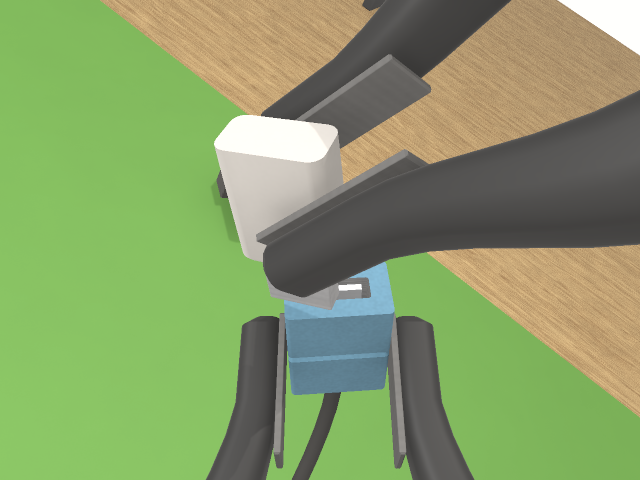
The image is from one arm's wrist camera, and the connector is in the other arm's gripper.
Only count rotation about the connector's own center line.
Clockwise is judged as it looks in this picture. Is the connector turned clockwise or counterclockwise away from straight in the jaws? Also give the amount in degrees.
clockwise, 23 degrees
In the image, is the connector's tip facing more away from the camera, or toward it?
away
